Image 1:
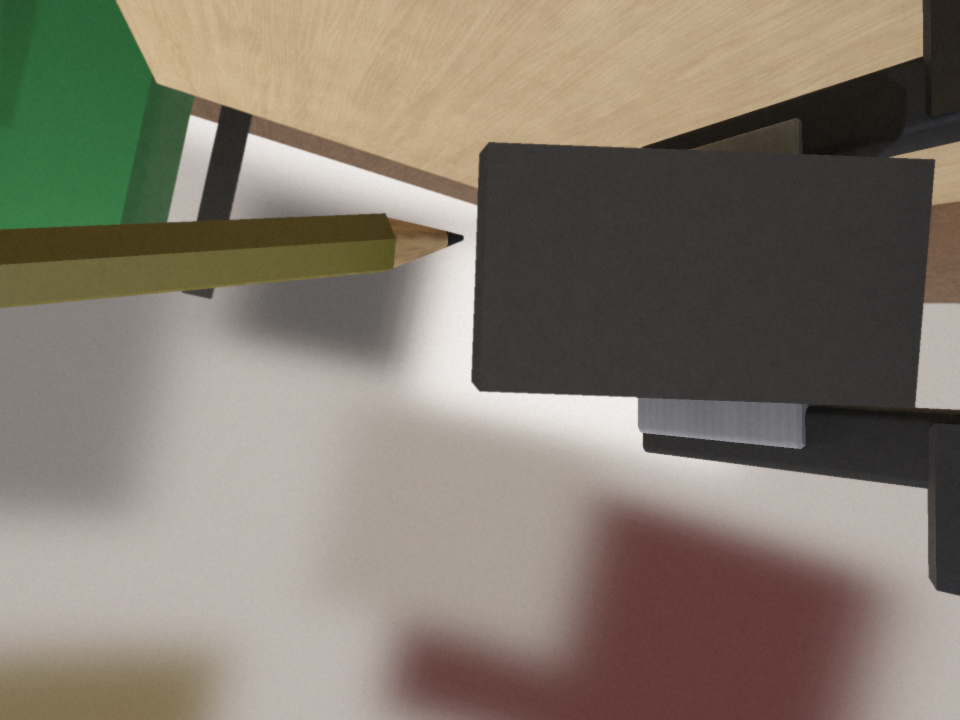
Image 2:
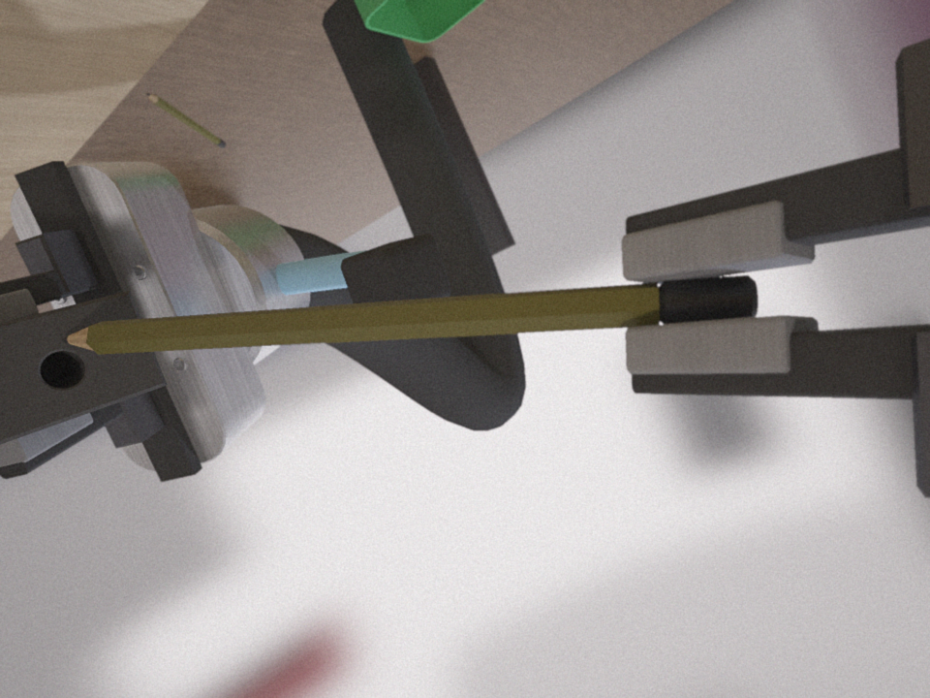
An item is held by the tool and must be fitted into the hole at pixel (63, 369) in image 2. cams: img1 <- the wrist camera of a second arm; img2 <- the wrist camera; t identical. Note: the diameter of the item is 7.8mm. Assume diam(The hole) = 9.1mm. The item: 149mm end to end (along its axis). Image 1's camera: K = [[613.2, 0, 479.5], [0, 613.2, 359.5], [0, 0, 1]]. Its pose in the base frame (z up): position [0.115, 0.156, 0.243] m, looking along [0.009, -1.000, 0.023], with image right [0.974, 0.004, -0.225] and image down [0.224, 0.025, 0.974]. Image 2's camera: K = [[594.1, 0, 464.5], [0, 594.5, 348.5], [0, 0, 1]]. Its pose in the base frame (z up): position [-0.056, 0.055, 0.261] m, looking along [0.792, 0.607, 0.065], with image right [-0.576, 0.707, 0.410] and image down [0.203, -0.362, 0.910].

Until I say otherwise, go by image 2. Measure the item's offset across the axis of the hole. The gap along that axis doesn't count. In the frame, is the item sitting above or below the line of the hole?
Above

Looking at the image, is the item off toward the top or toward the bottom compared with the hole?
It's off toward the top of the image.

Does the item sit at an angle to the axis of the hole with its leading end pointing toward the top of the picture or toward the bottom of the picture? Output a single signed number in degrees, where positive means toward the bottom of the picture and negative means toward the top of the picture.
+1.7

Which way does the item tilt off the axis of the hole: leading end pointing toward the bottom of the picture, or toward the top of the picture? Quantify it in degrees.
down, 1.7 degrees

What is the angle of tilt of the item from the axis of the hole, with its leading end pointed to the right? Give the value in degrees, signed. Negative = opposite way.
-32.6

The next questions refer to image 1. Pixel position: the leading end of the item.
(462, 237)

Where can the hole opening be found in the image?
(475, 289)

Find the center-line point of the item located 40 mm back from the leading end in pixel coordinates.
(123, 261)

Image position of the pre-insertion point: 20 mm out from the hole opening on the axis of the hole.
(331, 284)

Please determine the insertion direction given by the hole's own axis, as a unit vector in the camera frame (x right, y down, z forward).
[1.00, 0.04, 0.00]

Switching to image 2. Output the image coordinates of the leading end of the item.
(62, 340)

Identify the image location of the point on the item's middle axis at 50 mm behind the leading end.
(240, 329)

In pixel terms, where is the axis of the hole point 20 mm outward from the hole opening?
(75, 369)

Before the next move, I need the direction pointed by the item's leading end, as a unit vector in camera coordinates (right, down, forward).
[-0.95, 0.04, 0.30]

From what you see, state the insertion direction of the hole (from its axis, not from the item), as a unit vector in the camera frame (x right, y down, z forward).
[-0.64, 0.03, 0.77]

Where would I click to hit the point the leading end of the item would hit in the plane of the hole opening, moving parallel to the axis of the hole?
(61, 340)

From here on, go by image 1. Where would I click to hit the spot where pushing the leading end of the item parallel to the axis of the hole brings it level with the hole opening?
(477, 238)
